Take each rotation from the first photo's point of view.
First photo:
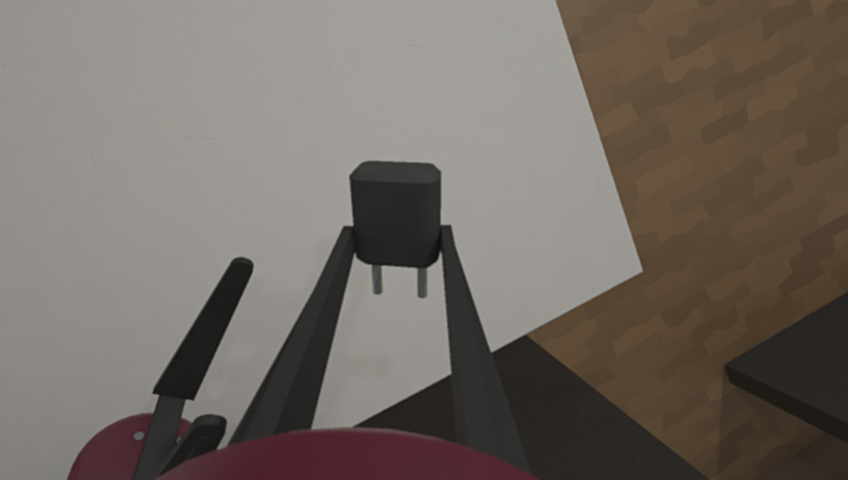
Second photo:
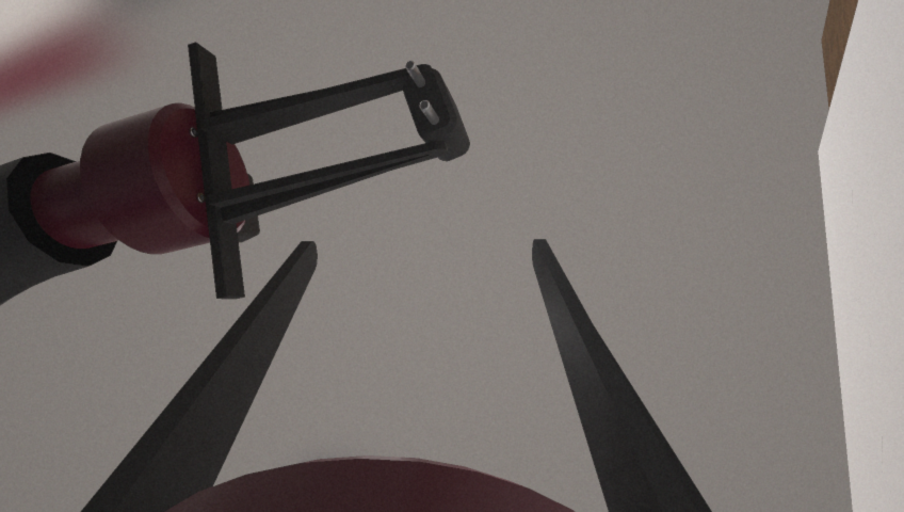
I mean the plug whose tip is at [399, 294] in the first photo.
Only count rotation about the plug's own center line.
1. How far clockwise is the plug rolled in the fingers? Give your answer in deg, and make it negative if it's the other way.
9
